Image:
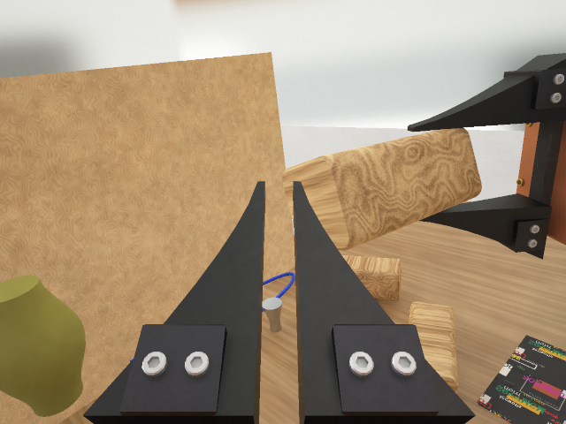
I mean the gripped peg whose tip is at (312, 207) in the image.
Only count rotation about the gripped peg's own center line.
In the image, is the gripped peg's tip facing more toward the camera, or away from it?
toward
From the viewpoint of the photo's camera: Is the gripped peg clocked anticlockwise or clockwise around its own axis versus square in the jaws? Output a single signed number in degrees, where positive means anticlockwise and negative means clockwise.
20
